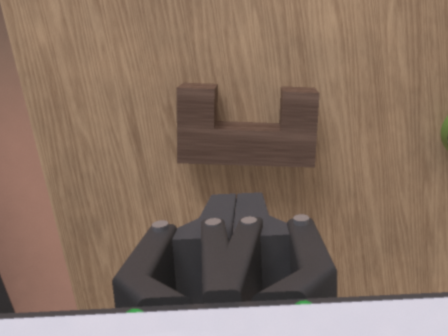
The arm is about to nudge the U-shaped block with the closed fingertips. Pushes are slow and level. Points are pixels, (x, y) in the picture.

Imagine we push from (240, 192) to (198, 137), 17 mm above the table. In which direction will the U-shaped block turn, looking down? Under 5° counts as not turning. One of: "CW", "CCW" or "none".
CW
